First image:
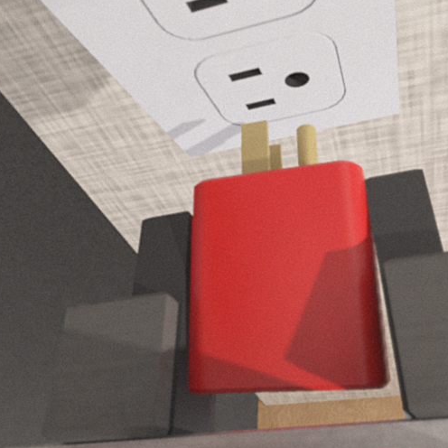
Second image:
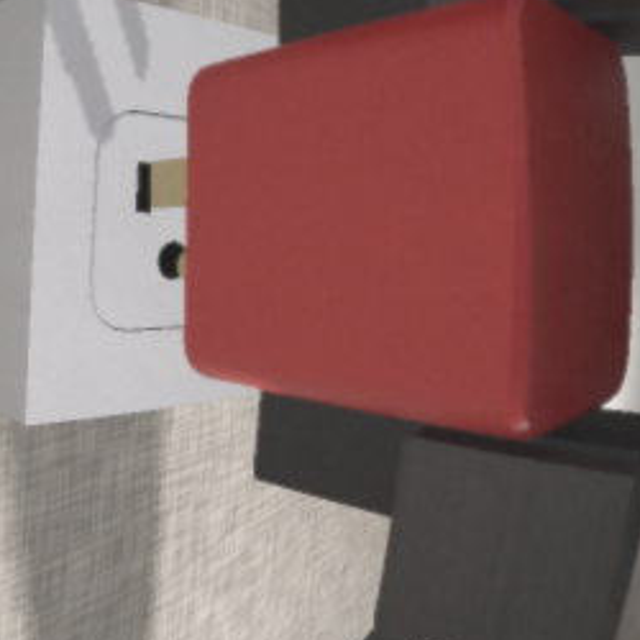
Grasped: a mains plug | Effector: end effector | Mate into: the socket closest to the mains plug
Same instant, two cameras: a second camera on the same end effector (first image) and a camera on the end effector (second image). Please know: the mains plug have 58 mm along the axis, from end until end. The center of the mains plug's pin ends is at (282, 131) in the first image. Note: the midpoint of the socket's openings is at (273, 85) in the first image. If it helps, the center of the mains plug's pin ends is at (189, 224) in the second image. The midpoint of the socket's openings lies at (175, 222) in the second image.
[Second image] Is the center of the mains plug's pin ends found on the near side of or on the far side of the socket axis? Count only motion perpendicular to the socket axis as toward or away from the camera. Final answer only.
near side

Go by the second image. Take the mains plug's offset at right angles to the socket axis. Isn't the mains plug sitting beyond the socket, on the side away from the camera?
No

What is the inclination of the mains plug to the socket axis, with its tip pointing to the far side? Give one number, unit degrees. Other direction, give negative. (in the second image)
+2
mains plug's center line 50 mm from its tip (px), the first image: (292, 345)
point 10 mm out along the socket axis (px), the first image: (276, 120)
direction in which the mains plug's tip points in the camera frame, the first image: [-0.03, -0.93, 0.36]
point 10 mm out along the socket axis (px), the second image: (218, 225)
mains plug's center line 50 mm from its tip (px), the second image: (511, 216)
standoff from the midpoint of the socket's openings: 9.9 mm
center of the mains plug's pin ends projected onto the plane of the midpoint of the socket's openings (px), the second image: (146, 221)
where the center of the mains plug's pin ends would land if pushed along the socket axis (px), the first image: (278, 98)
